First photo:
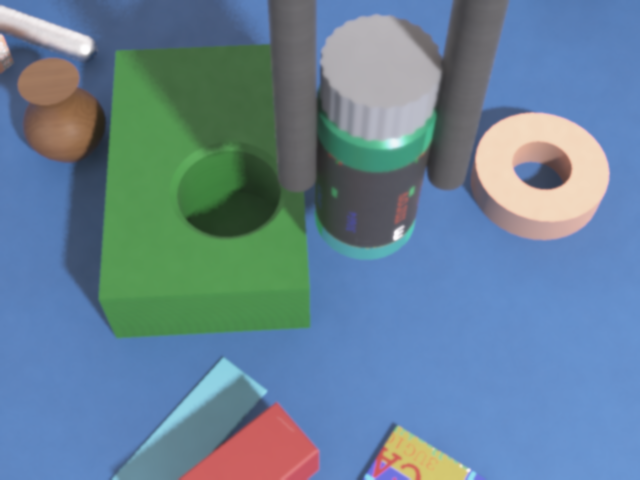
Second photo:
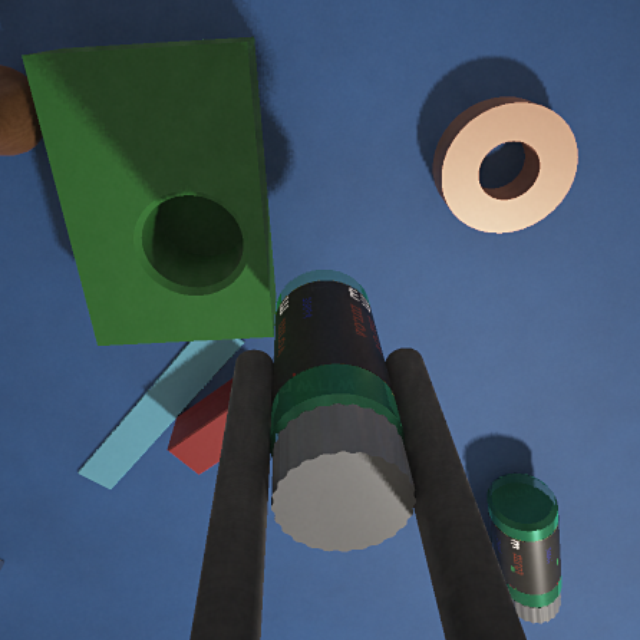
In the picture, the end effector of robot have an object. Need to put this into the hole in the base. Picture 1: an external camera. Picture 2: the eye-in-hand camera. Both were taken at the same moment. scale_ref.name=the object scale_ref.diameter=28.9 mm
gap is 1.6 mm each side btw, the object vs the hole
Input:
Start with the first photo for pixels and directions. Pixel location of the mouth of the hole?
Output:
[228, 188]
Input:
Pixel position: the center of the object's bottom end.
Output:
[364, 219]
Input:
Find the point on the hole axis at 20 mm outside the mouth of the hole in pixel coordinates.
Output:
[222, 150]
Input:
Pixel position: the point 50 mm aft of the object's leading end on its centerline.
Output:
[375, 112]
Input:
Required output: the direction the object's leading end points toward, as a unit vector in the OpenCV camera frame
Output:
[-0.01, 0.50, 0.87]
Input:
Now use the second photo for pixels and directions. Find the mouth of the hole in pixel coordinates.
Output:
[191, 245]
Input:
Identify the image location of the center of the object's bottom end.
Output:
[322, 307]
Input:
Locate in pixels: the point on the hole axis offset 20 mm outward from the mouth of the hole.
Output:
[178, 276]
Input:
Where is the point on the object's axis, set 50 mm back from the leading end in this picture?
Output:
[335, 428]
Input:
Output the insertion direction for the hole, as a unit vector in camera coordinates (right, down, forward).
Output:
[-0.01, -0.41, 0.91]
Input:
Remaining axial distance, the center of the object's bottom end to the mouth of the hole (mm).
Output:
9.3 mm
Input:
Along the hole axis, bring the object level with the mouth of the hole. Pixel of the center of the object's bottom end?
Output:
[320, 292]
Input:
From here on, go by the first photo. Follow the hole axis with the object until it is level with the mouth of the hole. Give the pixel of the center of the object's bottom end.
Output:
[362, 235]
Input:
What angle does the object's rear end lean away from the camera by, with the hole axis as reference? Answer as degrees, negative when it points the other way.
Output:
-1
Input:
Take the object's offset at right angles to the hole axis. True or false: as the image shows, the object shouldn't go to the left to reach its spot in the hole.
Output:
False
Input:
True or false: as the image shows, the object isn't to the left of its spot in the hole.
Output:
True
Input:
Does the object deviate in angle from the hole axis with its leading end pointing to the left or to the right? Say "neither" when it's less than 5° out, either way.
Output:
neither
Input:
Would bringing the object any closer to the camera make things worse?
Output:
Yes
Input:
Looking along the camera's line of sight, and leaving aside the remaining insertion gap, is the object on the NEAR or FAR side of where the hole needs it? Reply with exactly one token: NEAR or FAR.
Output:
NEAR
